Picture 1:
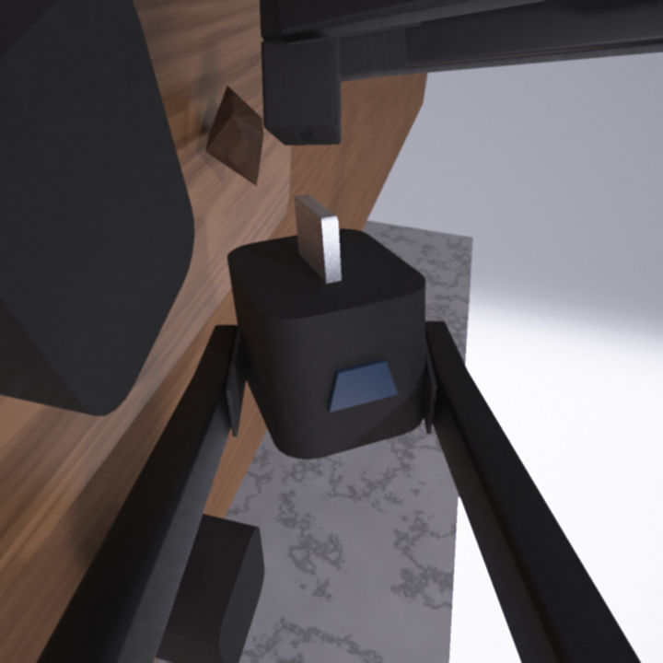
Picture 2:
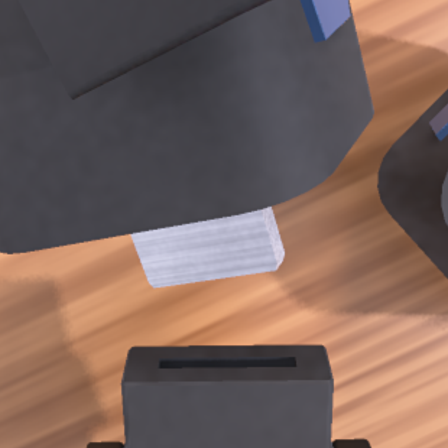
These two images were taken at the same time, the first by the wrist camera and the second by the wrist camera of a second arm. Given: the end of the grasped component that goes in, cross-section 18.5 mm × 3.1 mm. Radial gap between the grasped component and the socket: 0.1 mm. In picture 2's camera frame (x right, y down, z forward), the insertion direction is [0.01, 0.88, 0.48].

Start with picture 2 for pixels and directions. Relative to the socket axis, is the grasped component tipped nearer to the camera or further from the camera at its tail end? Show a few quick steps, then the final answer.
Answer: If it were straight, the grasped component would be seen about 71° from end-on
It's seen about 70° from end-on
Its tail end leans 71 - 70 = 1° nearer to the camera, so its tip points further from the camera
Answer: Nearer
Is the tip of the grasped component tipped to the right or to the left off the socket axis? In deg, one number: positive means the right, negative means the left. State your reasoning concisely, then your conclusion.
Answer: Tip at (217, 274)
20 mm back along its center line: (166, 121)
If it were straight, that would be at (214, 112)
The difference has a component of 48.7 px to the left
At about 8.44 px/mm, that's 48.7 / 8.44 = 5.8 mm
Its tail end leans asin(5.8 / 20) = 17° that way, so its tip points to the right
Answer: 17
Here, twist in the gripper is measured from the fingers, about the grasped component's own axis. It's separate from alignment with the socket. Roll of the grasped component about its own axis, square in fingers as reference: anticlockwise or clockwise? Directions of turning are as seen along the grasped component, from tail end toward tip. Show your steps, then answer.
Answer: Across its tip, its midline runs from (158, 283) to (279, 265)
Square in the fingers, that would run from (153, 292) to (282, 255)
So it's rolled about 19° clockwise
Answer: Clockwise
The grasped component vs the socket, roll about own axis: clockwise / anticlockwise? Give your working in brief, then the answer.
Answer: Across its tip, its midline runs from (158, 283) to (279, 265)
Matched to the socket, that would run from (152, 293) to (282, 254)
So it's rolled about 22° clockwise
Answer: Clockwise
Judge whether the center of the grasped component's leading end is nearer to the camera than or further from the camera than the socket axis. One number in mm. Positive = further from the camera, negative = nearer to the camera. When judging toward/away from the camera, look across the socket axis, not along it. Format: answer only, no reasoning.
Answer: -1.1
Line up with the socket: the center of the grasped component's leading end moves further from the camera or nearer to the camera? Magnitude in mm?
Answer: Further, 1.1 mm
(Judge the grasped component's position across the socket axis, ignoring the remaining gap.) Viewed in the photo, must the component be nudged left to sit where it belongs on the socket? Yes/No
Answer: No
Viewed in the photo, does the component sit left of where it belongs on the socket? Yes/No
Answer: Yes
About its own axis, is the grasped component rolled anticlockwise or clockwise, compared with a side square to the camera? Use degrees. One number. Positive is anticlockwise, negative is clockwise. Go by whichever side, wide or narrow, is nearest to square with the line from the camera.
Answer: -28
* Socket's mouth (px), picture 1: (306, 137)
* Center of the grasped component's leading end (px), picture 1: (314, 205)
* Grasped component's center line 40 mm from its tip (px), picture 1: (327, 374)
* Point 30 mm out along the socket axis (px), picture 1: (309, 290)
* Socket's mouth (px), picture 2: (227, 362)
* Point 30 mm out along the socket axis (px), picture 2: (224, 136)
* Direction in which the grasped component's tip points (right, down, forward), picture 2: [0.30, 0.82, 0.49]
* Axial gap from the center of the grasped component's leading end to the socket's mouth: 12.9 mm
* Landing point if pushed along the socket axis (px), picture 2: (218, 366)
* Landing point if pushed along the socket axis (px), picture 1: (313, 138)
